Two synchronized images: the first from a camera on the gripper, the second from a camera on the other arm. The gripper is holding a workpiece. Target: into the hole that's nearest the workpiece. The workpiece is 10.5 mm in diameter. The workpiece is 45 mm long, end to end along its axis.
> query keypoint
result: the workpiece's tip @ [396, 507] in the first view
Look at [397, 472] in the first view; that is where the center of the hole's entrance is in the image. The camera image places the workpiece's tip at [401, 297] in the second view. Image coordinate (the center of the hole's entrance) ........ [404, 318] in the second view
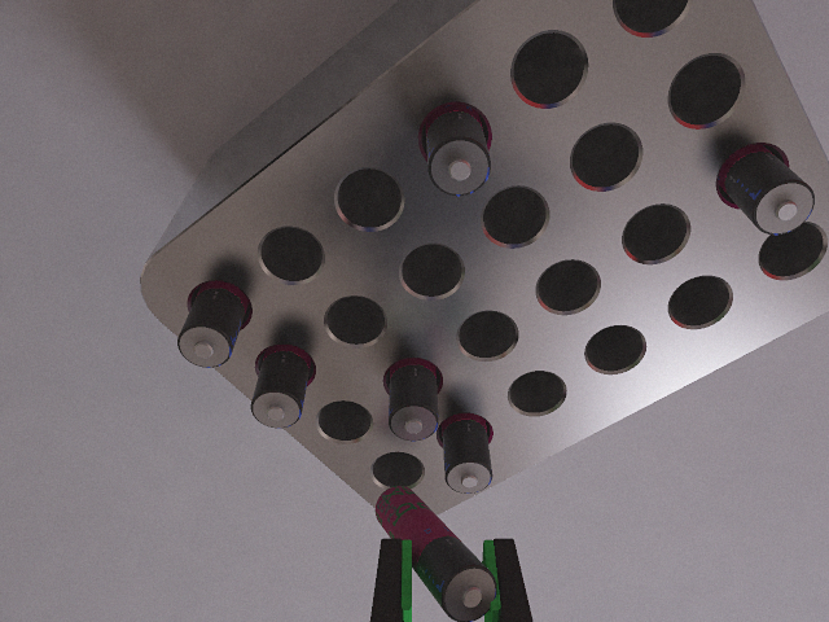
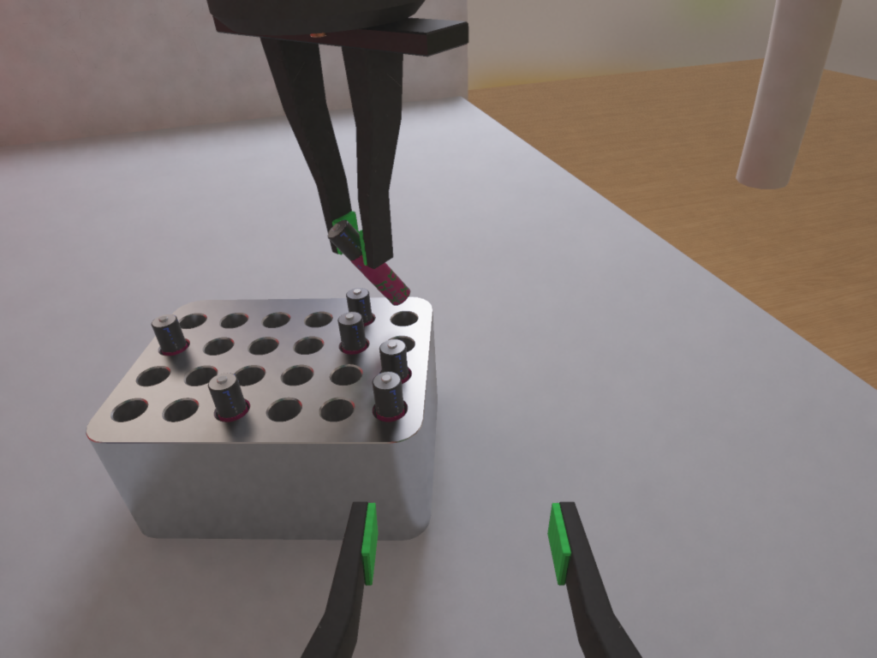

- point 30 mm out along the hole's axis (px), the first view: [396, 576]
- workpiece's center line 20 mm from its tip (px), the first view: [425, 541]
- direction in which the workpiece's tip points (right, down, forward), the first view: [-0.31, -0.09, 0.94]
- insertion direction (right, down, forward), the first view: [-0.01, -0.55, 0.84]
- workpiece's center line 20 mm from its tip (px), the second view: [373, 268]
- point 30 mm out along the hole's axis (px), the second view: [399, 260]
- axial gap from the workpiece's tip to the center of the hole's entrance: 11.8 mm
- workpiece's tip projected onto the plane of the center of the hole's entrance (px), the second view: [403, 319]
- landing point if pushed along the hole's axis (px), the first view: [397, 470]

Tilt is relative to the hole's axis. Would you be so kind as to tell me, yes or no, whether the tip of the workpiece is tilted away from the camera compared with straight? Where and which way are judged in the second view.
Yes

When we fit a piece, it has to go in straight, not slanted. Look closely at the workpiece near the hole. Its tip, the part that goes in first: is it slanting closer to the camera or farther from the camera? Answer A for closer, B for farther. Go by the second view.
B

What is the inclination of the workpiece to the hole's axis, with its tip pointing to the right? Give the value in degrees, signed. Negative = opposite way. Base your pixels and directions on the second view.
32

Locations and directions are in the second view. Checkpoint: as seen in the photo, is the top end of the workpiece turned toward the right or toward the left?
left

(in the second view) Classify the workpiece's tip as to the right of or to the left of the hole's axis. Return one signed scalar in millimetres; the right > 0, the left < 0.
-0.4
